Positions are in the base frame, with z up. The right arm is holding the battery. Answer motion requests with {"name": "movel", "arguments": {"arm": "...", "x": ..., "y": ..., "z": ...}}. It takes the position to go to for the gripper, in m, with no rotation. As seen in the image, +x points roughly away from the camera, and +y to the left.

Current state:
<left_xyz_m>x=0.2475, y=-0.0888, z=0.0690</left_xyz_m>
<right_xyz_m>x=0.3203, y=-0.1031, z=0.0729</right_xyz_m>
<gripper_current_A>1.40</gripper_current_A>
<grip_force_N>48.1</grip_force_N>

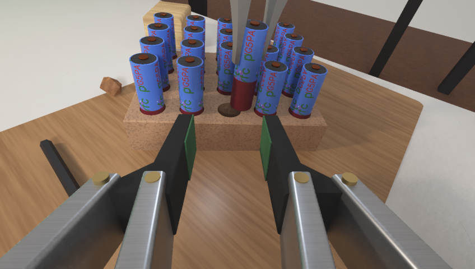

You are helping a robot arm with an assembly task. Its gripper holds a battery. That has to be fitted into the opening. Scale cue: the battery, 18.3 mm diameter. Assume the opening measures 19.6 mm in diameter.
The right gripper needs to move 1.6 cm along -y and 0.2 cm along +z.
{"name": "movel", "arguments": {"arm": "right", "x": 0.3203, "y": -0.1191, "z": 0.0749}}
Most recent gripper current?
1.40 A
